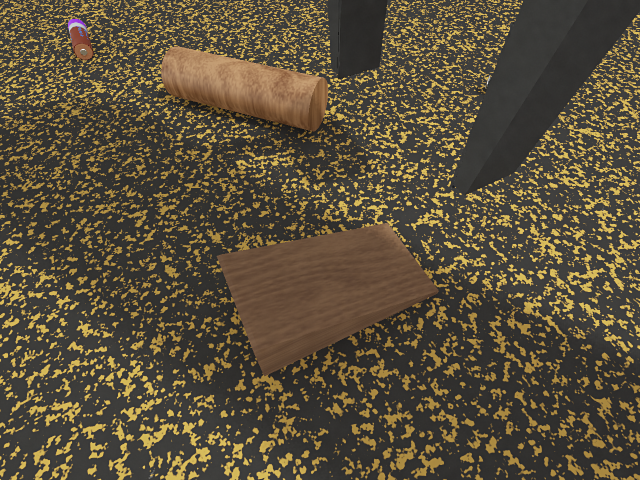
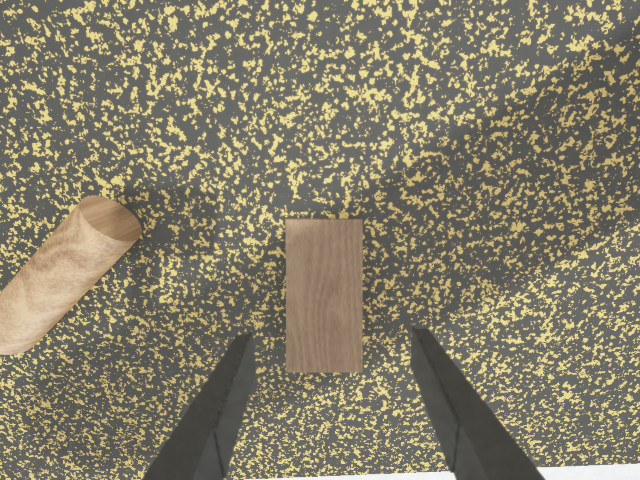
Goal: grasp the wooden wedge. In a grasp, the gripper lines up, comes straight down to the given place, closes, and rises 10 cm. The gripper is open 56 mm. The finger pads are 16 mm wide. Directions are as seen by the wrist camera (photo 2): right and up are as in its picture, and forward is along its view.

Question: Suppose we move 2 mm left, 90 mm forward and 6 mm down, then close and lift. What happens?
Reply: It's held firmly, and lifts cleanly.
